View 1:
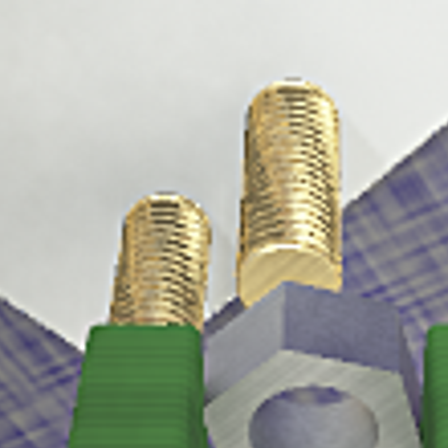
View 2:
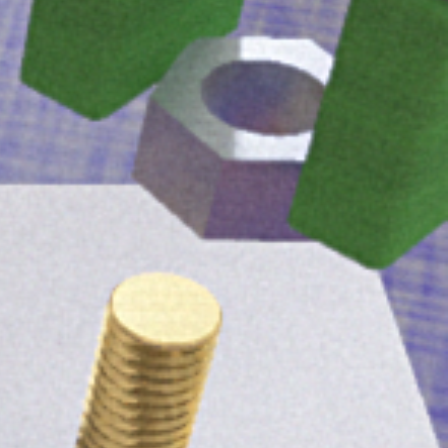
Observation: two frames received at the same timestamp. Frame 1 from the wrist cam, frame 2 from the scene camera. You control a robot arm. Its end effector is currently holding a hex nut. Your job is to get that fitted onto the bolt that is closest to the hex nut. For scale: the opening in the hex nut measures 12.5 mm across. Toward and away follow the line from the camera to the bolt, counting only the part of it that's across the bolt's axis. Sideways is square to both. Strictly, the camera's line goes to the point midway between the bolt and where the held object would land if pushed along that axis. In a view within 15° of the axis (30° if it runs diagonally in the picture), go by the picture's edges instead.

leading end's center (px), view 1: [314, 361]
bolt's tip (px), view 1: [287, 287]
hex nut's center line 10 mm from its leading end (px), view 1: [313, 432]
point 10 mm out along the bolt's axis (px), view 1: [286, 347]
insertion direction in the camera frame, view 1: [0.00, -0.64, 0.77]
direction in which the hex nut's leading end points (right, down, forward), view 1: [0.00, -0.64, 0.77]
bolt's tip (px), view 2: [165, 307]
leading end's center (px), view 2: [244, 181]
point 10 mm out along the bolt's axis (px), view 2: [184, 232]
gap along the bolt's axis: 16.2 mm
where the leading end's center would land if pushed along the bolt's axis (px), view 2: [211, 304]
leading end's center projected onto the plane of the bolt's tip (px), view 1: [315, 260]

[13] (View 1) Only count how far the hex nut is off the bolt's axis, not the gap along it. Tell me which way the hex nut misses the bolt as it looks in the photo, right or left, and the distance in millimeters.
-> Right, 2.9 millimeters

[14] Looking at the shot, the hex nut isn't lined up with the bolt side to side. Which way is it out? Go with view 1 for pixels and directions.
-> Right

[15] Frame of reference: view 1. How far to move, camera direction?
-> 3.9 mm away from the camera.
